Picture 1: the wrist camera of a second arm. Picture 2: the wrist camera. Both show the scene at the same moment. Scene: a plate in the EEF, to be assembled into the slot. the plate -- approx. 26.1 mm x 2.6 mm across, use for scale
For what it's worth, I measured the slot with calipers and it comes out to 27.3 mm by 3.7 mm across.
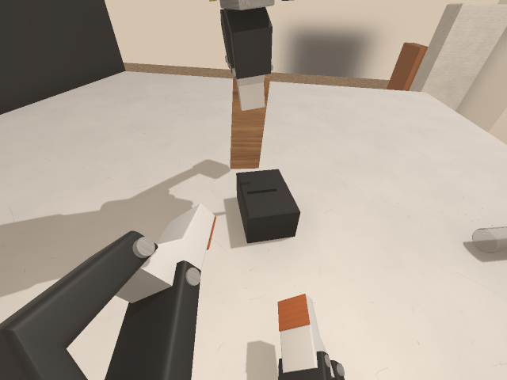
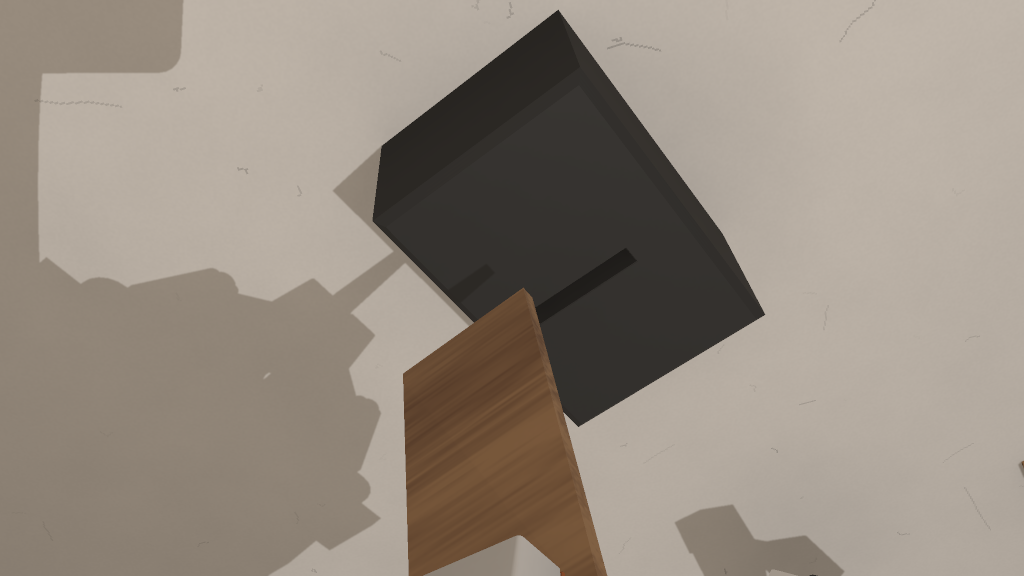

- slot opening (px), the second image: (571, 294)
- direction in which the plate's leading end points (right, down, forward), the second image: [-0.12, -0.51, 0.85]
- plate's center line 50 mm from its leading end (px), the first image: (248, 113)

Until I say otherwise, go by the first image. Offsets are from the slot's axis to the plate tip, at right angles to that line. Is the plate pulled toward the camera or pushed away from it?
pushed
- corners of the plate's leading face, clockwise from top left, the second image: (402, 372), (523, 287), (532, 296), (412, 381)
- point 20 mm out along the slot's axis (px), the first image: (263, 173)
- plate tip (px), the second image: (466, 335)

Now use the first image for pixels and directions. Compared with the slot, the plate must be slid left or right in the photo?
Right
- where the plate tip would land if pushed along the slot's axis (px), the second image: (464, 281)
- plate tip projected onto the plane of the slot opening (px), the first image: (244, 182)

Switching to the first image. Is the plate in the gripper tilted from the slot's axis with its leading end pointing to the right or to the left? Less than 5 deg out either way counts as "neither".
neither

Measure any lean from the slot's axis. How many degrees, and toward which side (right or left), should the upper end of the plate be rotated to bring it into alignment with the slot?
4° to the left
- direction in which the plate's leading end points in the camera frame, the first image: [-0.09, 0.78, 0.62]
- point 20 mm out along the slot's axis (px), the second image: (585, 359)

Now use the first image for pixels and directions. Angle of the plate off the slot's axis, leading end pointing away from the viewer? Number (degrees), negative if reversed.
-1

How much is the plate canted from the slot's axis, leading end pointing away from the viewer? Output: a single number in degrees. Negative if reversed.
-1
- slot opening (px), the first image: (262, 191)
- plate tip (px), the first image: (244, 168)
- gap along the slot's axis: 17.0 mm
